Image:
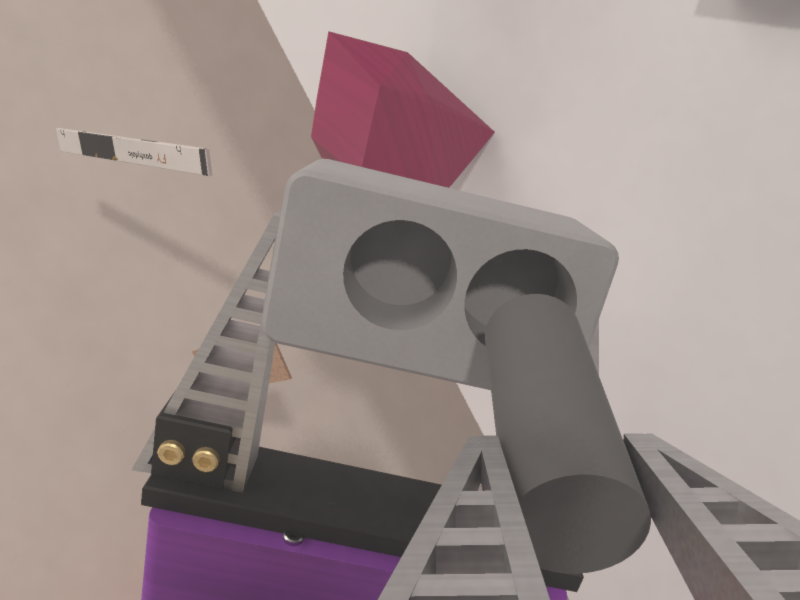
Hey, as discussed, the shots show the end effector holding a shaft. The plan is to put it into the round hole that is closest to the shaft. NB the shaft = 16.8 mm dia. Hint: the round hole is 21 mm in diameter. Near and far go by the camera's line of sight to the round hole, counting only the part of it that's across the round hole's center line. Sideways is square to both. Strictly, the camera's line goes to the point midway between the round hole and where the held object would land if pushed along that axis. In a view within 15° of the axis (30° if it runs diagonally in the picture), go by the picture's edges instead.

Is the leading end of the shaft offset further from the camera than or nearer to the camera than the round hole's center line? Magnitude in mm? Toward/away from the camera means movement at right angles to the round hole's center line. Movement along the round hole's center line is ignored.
4.0 mm further

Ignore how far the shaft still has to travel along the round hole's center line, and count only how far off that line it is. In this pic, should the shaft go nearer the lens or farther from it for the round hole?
Nearer

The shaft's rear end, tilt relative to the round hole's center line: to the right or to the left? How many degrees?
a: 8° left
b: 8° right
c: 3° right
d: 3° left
a

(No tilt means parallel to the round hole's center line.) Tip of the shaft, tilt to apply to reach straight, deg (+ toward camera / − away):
-9°

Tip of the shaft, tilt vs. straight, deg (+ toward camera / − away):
9°
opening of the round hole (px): (520, 304)
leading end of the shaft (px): (532, 335)
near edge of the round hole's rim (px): (494, 256)
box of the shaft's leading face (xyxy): [485, 294, 579, 373]
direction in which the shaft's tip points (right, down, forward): [0.05, -0.49, 0.87]
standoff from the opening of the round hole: 6.0 mm
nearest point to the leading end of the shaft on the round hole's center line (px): (526, 314)
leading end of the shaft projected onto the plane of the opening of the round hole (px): (526, 324)
